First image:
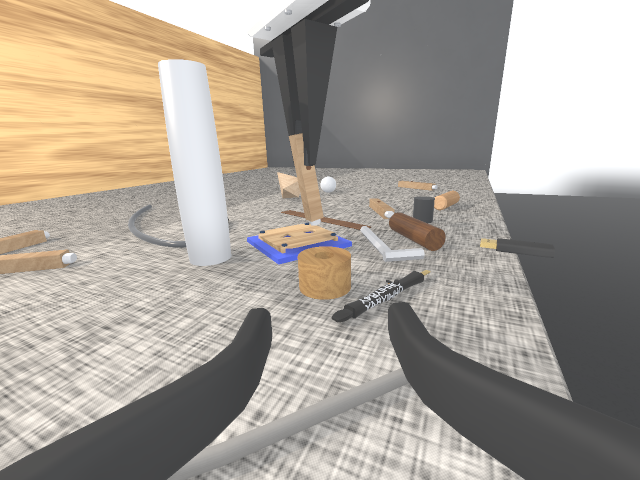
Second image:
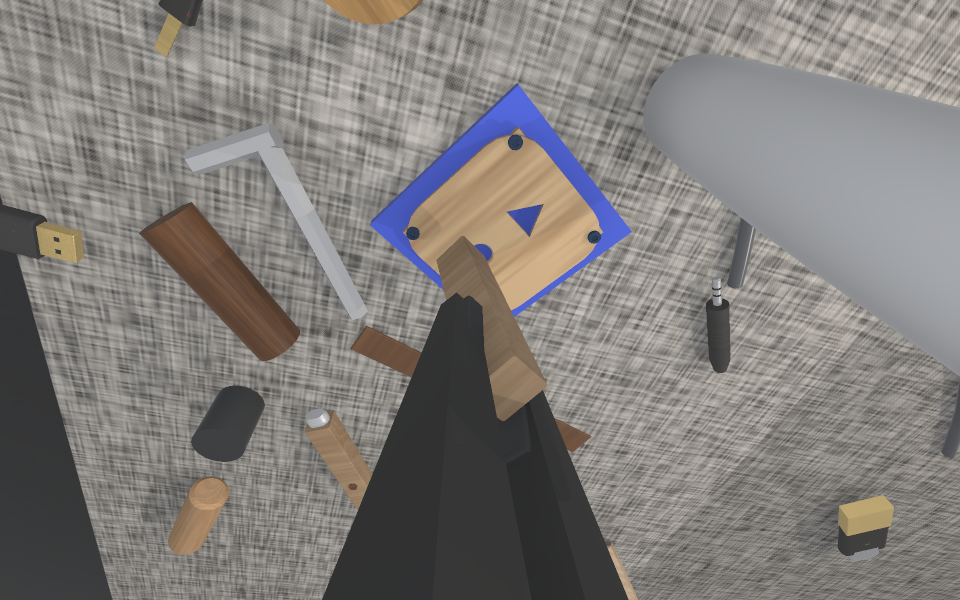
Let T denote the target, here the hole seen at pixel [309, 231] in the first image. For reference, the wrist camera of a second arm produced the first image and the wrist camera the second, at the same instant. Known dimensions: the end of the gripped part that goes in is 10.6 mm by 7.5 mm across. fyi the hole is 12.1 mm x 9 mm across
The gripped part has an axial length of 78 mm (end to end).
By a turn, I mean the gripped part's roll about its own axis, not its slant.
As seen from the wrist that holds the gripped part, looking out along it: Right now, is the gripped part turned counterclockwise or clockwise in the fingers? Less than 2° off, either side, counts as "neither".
neither

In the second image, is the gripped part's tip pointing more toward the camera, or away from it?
away

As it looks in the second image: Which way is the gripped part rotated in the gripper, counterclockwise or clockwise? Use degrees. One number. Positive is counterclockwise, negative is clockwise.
0
